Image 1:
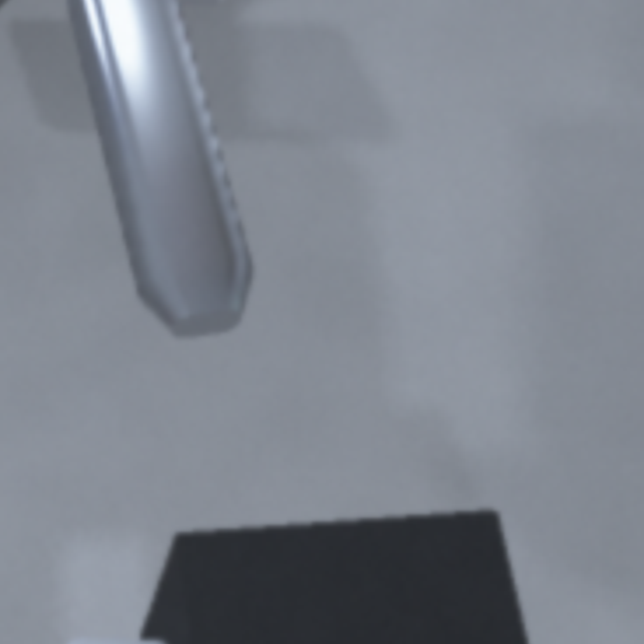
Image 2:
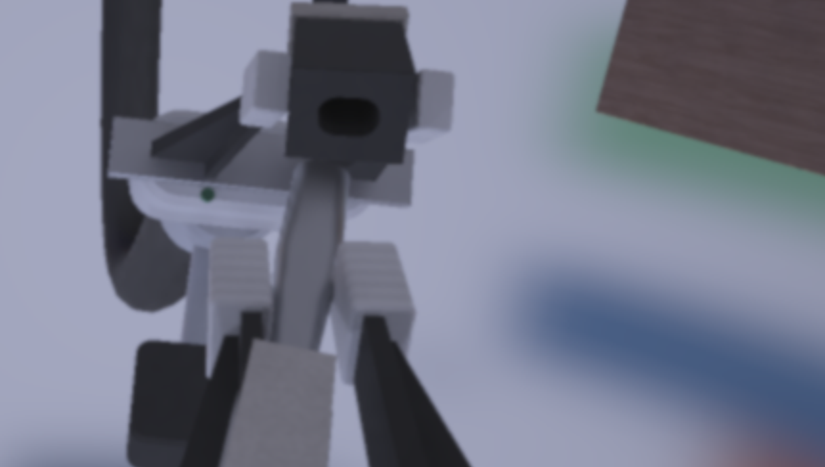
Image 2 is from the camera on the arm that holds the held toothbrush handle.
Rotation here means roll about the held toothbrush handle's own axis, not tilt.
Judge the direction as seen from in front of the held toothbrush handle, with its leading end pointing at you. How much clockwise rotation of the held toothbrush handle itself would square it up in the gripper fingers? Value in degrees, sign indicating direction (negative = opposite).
4
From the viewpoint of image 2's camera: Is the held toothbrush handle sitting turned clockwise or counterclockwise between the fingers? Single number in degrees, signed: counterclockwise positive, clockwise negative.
-4
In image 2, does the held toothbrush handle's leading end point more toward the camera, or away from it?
away
